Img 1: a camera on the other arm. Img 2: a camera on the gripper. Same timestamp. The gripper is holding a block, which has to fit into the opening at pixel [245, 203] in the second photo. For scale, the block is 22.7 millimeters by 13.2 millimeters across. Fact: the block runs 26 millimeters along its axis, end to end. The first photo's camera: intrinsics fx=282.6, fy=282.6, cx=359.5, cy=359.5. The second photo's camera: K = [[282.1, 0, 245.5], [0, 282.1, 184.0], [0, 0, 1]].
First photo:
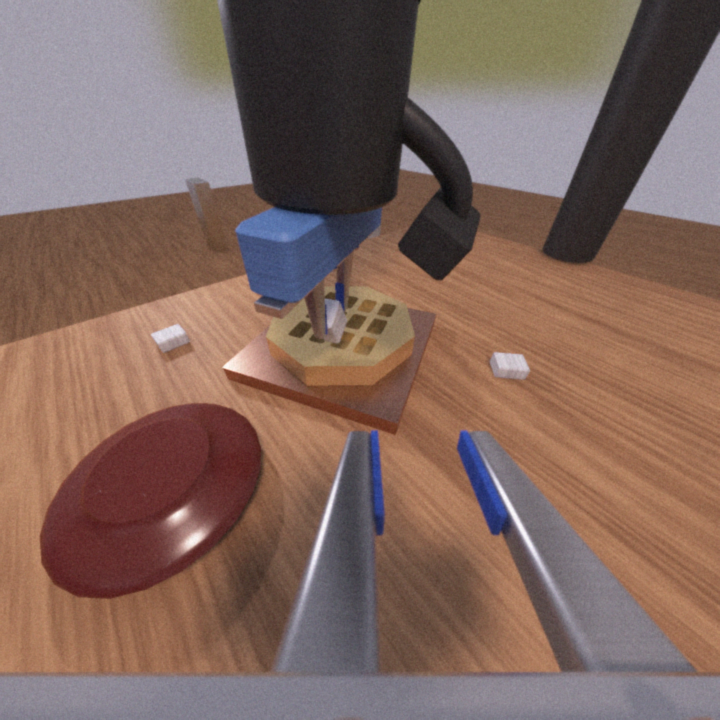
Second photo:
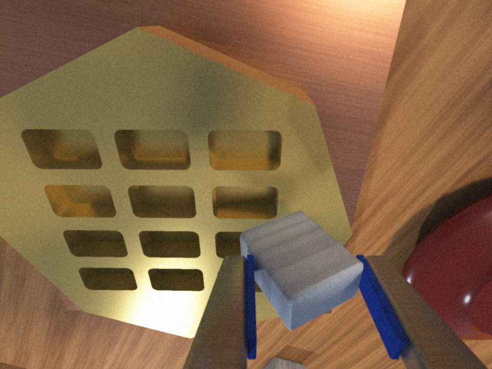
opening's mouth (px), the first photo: (343,339)
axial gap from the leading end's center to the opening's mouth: 15.5 mm
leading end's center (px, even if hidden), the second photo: (271,235)
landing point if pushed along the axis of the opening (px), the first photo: (336,345)
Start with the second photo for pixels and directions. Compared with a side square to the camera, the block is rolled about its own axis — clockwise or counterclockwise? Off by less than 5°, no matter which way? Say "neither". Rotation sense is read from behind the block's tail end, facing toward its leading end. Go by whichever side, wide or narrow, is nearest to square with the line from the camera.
clockwise
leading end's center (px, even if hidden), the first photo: (336,330)
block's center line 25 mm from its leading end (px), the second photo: (324,294)
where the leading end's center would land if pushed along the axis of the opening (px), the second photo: (269,207)
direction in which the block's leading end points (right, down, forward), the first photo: [0.16, 0.37, 0.91]
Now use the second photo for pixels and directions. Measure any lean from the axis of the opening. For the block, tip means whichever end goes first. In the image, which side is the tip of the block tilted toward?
Left
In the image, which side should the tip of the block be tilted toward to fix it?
Right
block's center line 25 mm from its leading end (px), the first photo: (327,313)
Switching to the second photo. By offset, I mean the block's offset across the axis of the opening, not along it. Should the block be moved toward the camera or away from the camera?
toward the camera
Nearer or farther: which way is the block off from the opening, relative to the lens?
Farther
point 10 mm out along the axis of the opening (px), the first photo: (342,330)
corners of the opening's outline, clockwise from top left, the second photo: (211,186), (278,186), (276,219), (213,218)
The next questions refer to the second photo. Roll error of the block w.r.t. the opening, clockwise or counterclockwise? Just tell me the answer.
counterclockwise
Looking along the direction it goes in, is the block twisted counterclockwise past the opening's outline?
Yes.
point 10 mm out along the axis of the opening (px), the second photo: (244,220)
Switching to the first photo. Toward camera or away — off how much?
7.2 mm toward the camera.
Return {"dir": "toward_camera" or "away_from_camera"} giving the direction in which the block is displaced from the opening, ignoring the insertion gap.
{"dir": "toward_camera"}
